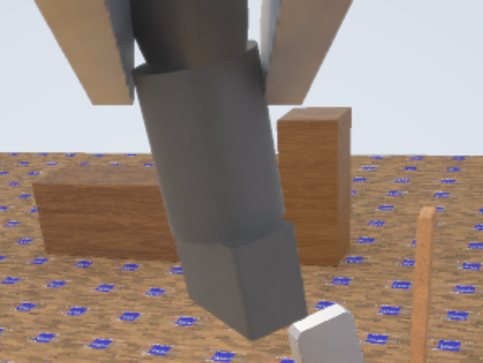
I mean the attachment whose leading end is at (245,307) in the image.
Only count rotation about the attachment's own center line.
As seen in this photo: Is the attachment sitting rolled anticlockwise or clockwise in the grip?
anticlockwise
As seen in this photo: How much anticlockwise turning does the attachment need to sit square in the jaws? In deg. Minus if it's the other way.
-26.7
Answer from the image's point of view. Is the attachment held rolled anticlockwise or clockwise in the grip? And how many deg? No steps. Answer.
anticlockwise, 26.7°
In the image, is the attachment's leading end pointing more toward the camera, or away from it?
away
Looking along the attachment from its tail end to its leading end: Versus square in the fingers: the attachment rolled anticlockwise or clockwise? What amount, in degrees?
anticlockwise, 26.7°
